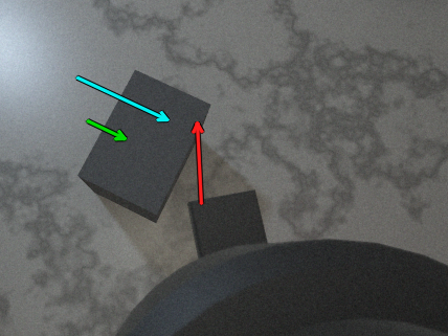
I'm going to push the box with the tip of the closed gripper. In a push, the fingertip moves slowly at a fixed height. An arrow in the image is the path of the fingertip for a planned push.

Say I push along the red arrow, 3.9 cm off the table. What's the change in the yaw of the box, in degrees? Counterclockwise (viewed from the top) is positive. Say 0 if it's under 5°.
15
